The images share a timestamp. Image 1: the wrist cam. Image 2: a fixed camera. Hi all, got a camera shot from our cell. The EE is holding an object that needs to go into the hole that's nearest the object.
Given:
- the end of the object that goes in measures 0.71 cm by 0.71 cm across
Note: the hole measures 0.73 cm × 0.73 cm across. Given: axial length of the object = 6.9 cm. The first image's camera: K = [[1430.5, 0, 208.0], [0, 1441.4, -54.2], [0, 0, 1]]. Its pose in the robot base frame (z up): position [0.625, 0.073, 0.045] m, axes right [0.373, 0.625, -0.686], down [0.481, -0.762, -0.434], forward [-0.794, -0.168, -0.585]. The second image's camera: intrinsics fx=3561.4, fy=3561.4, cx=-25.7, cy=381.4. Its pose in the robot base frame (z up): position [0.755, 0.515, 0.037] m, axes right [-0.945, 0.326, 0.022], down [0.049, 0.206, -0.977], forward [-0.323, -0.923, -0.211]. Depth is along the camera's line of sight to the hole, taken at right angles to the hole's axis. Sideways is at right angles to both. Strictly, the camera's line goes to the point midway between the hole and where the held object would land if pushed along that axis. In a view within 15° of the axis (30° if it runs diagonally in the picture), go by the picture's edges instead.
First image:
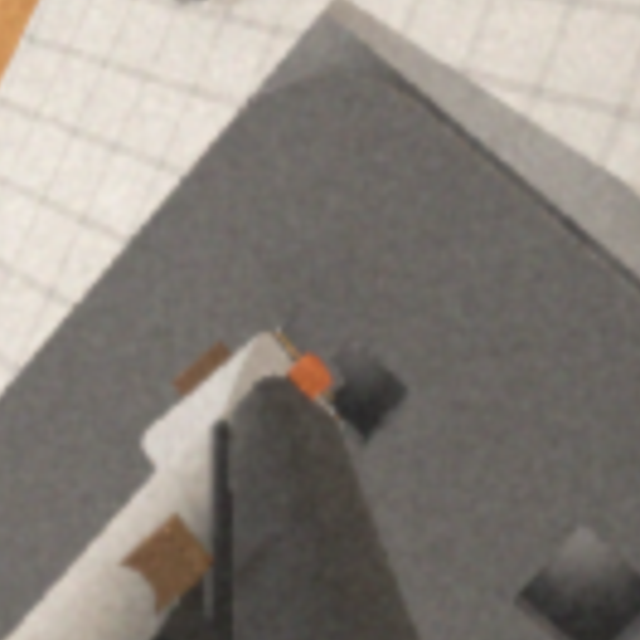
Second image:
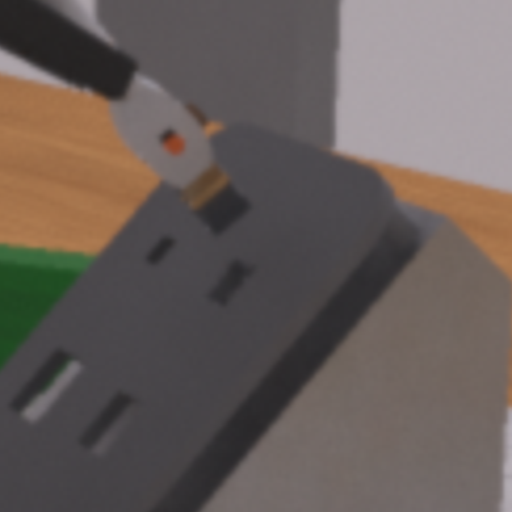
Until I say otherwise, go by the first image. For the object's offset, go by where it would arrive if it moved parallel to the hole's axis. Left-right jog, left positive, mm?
-6.3 mm

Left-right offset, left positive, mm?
6.3 mm

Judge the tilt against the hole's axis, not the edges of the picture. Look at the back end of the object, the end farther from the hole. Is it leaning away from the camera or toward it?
Toward it

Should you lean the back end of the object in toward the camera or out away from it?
away

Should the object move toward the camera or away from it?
away

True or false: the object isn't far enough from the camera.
True

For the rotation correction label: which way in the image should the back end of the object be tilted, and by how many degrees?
Right, 7°

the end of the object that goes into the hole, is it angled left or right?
right

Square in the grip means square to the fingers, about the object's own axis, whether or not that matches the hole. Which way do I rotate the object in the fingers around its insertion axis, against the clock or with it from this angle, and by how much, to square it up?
Against the clock, 8°

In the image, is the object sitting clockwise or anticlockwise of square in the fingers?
clockwise

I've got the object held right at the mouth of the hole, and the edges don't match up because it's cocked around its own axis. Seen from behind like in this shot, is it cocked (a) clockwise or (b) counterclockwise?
a

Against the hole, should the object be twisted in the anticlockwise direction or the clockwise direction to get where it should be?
anticlockwise
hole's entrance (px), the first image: (357, 395)
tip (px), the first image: (291, 371)
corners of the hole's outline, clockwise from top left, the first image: (352, 341), (412, 394), (362, 449), (302, 397)
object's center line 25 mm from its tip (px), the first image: (217, 466)
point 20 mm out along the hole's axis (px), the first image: (338, 489)
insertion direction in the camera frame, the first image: [0.18, -0.07, 0.98]
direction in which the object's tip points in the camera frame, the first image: [0.27, 0.01, 0.96]
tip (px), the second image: (228, 216)
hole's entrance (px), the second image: (229, 282)
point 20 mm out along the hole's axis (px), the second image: (140, 198)
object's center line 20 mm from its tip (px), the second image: (150, 119)
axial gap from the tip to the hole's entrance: 7.3 mm
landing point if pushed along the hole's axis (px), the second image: (260, 246)
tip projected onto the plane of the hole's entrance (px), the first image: (301, 343)
